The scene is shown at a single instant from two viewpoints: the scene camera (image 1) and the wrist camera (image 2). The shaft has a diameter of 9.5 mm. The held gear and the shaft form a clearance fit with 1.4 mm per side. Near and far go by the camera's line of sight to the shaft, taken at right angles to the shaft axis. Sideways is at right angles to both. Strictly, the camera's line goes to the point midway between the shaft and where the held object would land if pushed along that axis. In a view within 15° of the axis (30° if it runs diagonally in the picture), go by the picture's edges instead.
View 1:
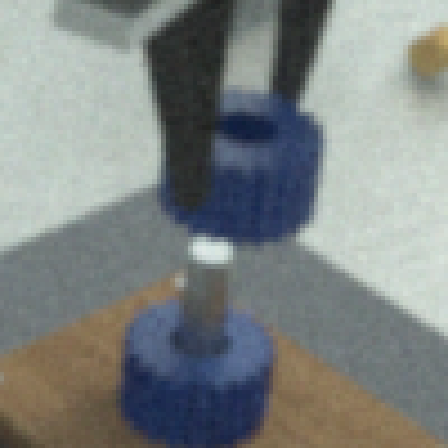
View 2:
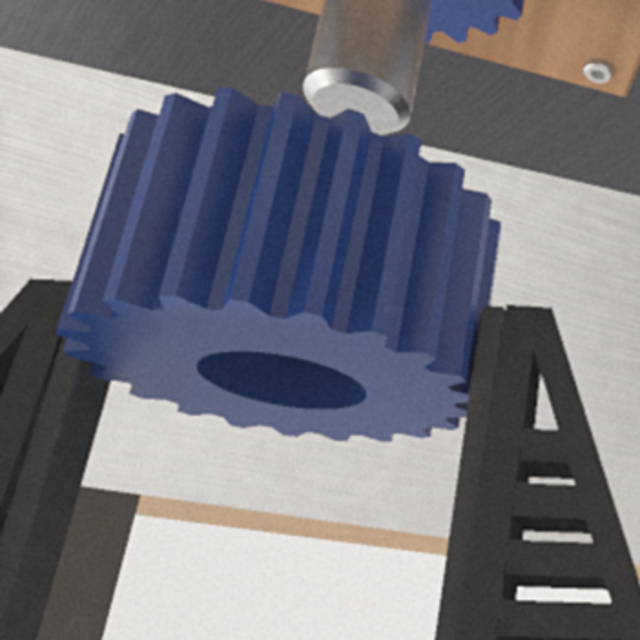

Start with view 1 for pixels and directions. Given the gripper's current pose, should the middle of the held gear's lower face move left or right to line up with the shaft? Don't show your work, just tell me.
Left

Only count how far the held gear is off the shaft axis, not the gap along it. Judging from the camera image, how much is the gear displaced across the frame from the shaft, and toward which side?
3 mm toward the right
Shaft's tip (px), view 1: (211, 250)
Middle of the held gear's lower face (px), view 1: (235, 203)
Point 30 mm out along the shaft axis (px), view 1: (227, 116)
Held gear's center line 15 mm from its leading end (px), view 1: (244, 135)
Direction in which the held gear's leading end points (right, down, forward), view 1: [-0.06, 0.85, 0.53]
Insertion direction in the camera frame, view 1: [-0.06, 0.85, 0.53]
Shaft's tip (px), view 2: (356, 110)
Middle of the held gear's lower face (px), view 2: (323, 203)
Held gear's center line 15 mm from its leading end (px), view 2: (288, 364)
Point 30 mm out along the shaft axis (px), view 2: (293, 406)
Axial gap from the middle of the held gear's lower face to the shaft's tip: 13 mm
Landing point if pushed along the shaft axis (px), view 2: (350, 81)
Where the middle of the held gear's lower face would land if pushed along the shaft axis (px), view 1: (228, 260)
